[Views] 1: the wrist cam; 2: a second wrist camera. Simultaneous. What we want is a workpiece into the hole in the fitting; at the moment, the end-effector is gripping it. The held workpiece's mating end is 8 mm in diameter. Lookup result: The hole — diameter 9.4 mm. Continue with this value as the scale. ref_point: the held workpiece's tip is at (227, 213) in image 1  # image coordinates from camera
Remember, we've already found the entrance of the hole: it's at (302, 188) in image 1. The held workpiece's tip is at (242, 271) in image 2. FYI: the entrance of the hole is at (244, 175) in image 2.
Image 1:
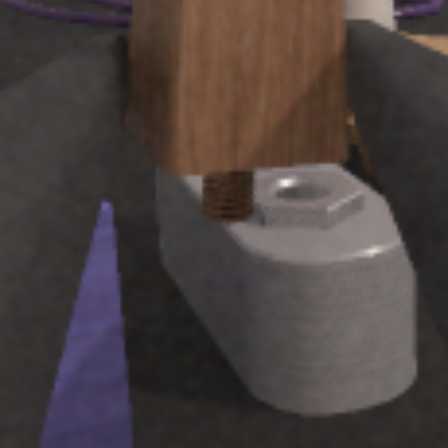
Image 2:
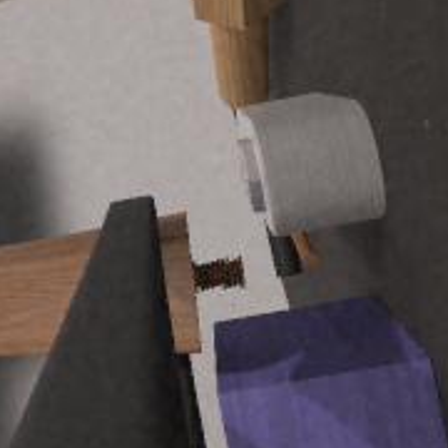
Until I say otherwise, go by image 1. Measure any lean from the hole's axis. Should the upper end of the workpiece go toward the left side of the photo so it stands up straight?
Yes
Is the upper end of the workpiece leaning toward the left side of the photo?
No
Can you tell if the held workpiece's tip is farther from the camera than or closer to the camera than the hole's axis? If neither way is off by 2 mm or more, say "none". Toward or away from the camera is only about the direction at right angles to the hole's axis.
Closer
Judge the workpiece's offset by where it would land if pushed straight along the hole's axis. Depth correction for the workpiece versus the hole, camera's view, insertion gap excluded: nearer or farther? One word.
farther
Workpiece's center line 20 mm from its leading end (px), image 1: (231, 83)
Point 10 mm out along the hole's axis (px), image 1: (299, 132)
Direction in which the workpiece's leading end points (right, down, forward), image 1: [-0.02, 0.97, 0.23]
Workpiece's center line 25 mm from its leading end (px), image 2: (138, 283)
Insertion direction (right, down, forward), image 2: [0.98, -0.20, -0.08]
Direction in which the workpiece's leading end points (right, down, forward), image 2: [0.99, -0.12, -0.04]
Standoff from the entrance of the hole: 5.7 mm
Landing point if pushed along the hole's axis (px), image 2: (266, 267)
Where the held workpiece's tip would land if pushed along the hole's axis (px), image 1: (229, 249)
